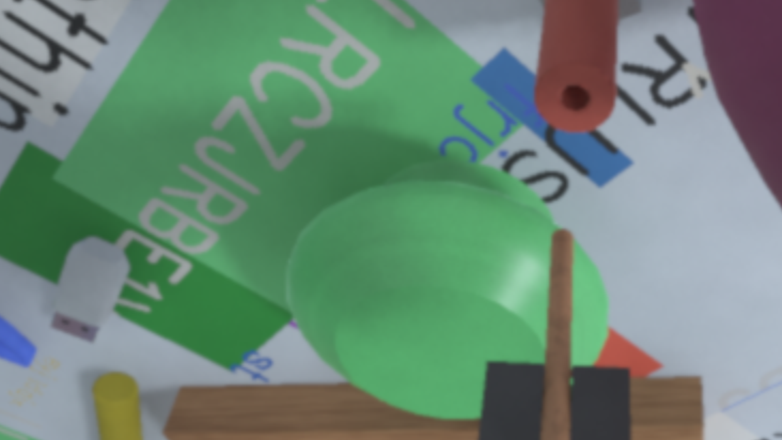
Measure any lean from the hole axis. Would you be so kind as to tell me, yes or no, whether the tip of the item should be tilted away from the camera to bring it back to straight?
No
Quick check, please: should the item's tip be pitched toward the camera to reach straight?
Yes
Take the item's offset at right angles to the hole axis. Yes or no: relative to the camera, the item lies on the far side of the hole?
Yes
